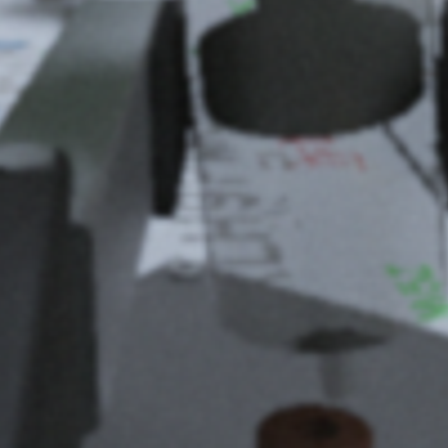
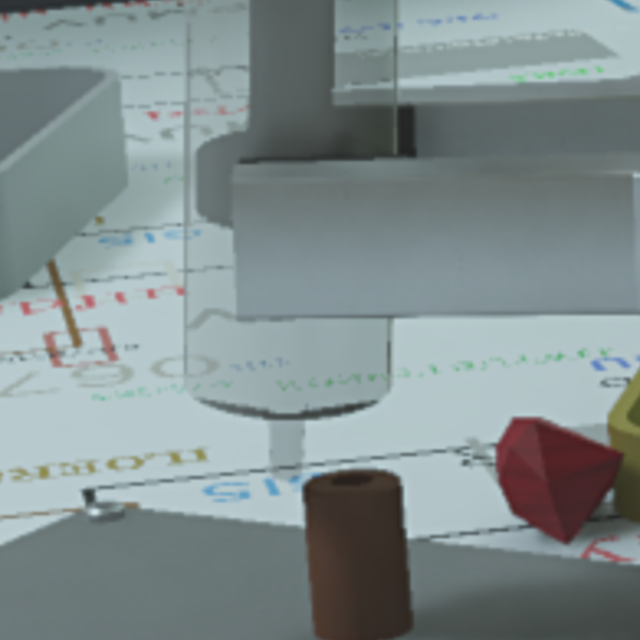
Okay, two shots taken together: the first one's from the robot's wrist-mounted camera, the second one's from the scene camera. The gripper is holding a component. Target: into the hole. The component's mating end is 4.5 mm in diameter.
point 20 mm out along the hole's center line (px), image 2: (337, 309)
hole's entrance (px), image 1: (315, 428)

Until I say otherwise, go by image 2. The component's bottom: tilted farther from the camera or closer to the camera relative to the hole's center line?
farther

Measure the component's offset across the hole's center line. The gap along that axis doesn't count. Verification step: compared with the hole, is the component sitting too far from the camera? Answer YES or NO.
YES

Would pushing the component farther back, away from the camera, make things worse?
Yes
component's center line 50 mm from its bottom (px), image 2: (291, 56)
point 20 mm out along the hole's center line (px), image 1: (325, 235)
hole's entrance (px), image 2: (351, 480)
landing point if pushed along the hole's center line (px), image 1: (339, 394)
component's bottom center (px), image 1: (339, 390)
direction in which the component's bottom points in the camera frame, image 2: [0.00, 0.96, 0.29]
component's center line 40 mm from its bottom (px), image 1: (307, 20)
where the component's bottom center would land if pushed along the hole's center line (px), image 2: (286, 478)

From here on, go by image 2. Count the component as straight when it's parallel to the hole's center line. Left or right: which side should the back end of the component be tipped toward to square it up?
Left

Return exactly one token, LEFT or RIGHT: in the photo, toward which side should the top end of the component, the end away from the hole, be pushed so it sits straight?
LEFT
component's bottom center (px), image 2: (286, 475)

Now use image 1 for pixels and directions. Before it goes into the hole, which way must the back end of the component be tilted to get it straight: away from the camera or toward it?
The back end must be tilted 6° away from the camera.

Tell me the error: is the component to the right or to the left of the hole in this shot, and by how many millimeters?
To the right, 2 millimeters

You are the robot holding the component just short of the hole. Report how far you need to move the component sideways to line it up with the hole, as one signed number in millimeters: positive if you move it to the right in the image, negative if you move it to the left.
-2 mm
